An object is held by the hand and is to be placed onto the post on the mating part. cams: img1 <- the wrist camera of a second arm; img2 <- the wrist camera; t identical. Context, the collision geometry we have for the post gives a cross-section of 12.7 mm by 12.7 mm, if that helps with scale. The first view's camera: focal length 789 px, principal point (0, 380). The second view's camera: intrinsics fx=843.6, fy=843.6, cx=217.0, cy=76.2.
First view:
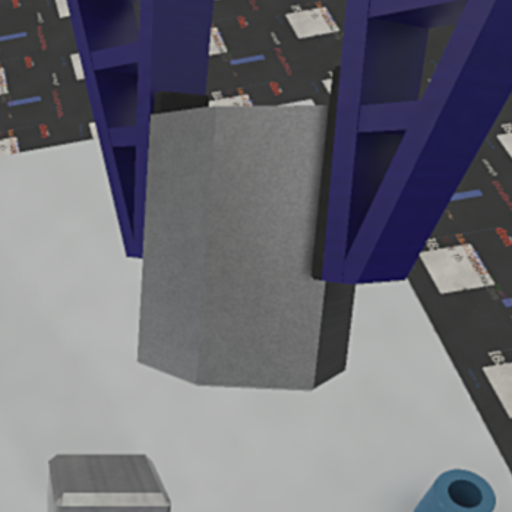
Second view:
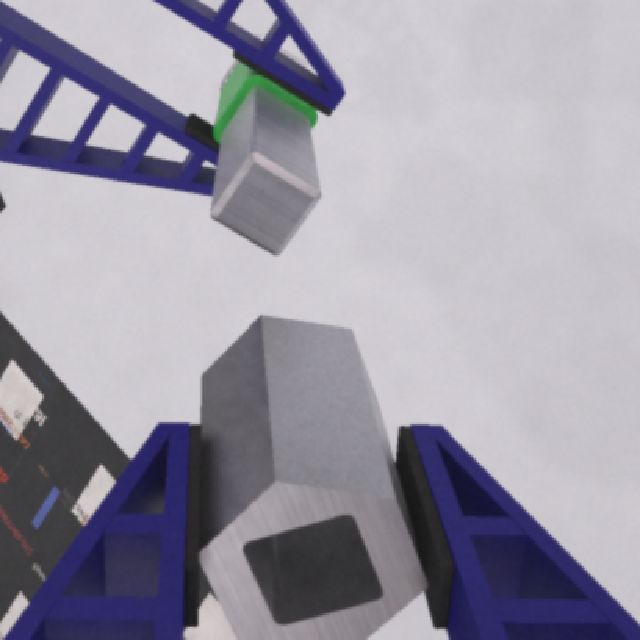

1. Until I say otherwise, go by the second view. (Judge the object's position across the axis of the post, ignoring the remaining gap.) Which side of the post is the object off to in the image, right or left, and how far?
Right, 2.8 mm

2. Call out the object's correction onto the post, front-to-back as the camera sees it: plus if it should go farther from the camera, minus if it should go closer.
-25.4 mm

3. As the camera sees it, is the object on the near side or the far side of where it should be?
the far side

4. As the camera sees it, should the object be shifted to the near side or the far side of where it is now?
the near side

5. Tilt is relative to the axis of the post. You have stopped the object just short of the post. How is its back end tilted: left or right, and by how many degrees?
Right, 3°

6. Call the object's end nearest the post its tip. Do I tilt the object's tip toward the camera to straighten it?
No.

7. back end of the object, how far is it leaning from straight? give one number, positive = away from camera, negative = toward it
+3°
